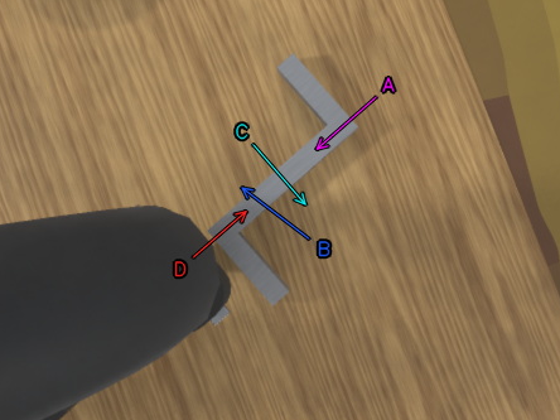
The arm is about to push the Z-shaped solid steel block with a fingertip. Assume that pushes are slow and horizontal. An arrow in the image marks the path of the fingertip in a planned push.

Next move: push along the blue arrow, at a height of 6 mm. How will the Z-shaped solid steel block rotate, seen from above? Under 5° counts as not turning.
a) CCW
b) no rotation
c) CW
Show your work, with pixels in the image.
The push goes from (308, 238) to (242, 188).
In the image, it goes mostly left.
The center of mass is at (283, 179).
The push's line passes below the center of mass.
Pushing left, below the center of mass, turns it clockwise.
Answer: c
